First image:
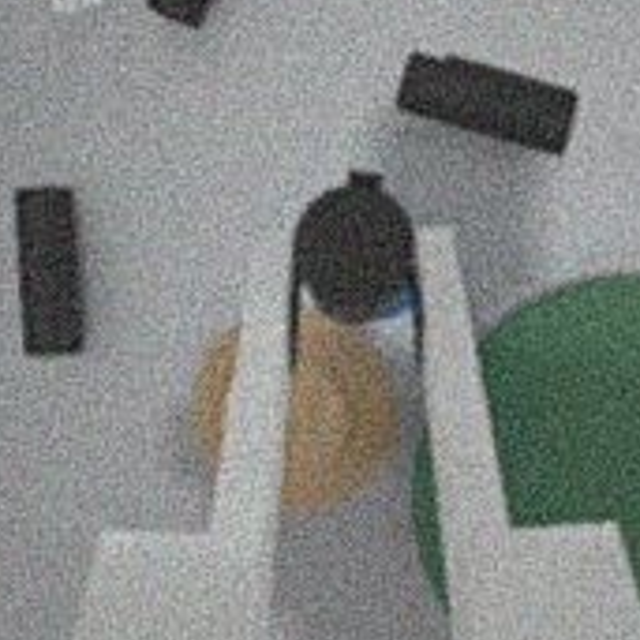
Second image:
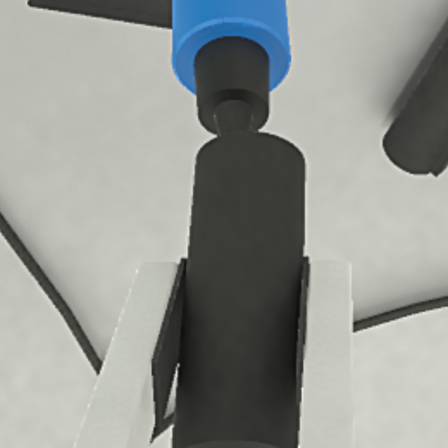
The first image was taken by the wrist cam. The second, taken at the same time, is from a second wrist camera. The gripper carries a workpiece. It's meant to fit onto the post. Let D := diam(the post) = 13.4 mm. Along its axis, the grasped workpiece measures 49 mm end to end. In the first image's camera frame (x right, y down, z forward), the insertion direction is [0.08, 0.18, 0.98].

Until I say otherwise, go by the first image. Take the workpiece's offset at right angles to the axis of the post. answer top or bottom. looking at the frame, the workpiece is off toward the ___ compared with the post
bottom

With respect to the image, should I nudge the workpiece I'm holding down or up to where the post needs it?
up

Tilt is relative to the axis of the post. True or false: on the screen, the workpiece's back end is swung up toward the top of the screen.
True

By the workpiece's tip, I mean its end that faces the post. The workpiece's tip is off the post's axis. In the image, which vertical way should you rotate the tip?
Up

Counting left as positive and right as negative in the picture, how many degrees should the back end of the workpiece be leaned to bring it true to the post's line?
4.8°

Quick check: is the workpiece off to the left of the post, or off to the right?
It's off to the left.

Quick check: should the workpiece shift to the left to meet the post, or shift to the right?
It should shift to the right.
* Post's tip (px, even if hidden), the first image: (370, 272)
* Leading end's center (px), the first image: (355, 278)
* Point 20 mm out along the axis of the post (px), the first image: (361, 274)
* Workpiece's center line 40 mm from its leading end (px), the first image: (354, 252)
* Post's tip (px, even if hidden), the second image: (234, 149)
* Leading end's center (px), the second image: (250, 162)
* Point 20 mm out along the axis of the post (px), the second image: (238, 248)
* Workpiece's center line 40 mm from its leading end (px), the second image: (238, 400)
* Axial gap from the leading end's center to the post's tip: 3.9 mm
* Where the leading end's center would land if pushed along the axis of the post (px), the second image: (249, 144)
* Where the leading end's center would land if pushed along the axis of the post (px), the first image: (356, 277)
